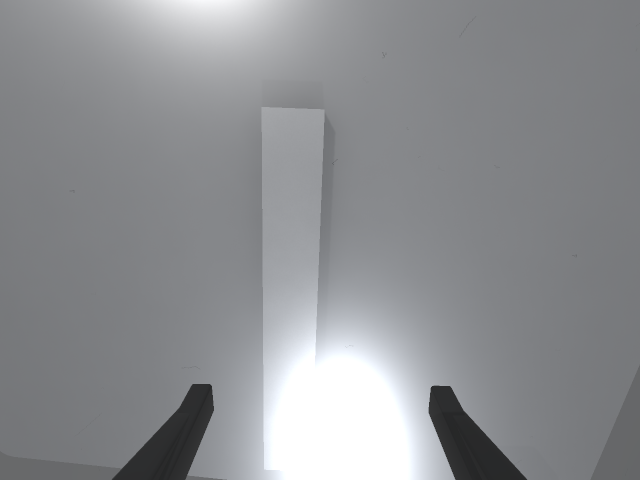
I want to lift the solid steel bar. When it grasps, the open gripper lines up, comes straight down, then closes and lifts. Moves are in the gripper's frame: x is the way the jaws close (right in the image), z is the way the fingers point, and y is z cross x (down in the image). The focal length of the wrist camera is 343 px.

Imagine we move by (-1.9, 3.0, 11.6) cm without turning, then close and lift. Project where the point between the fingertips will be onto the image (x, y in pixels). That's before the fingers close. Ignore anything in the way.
(291, 308)

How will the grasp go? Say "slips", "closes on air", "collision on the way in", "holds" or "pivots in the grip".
holds

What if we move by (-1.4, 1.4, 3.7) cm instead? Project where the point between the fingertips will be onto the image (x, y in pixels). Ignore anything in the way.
(286, 361)

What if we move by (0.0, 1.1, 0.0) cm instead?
(320, 429)

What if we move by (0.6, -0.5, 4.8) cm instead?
(335, 305)

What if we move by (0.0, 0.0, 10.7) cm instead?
(321, 269)

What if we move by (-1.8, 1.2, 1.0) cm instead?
(264, 408)

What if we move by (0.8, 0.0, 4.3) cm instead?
(342, 323)

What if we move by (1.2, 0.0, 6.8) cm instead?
(347, 297)
